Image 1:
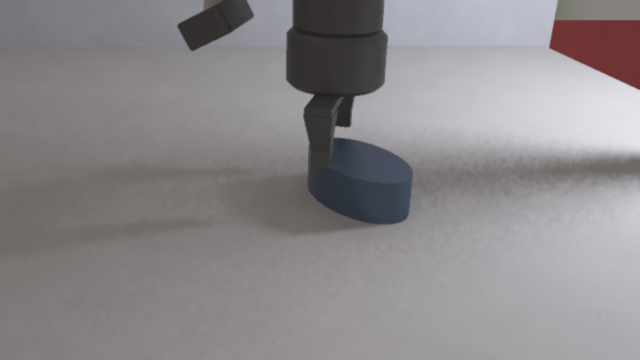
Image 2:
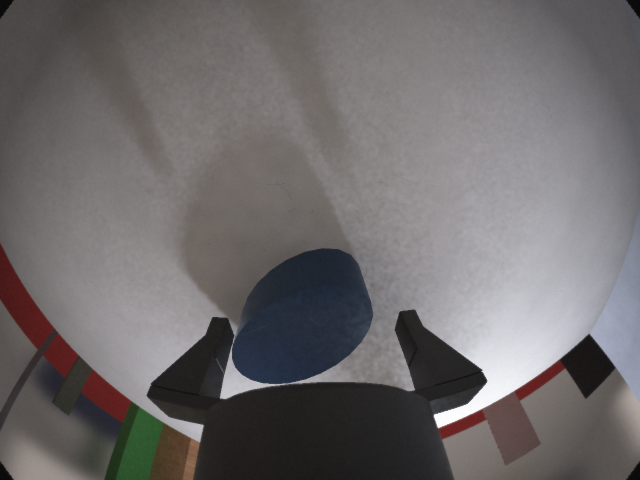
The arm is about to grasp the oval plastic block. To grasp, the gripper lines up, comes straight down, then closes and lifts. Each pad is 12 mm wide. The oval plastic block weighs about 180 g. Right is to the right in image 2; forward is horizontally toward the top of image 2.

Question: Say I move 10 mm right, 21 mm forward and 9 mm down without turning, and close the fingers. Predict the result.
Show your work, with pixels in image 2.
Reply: Open fingertips: [244, 285] and [416, 278]
Their height above the table: 33 mm
Way in: clear.
The fingers overlap it by 3 mm from their tips.
They meet a corner or a slope.
That's too steep for friction to hold.
Answer: It slips out as the fingers close.
